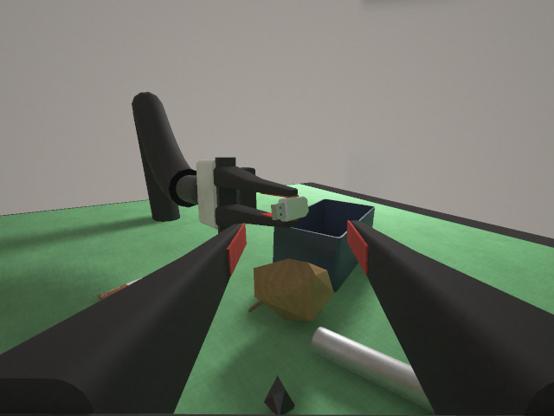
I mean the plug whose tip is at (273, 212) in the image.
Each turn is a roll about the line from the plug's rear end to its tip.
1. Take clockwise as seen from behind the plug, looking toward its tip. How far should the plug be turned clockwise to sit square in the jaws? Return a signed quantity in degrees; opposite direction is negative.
-7
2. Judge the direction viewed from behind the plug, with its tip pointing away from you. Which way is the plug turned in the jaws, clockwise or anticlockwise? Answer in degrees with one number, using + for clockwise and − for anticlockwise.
7
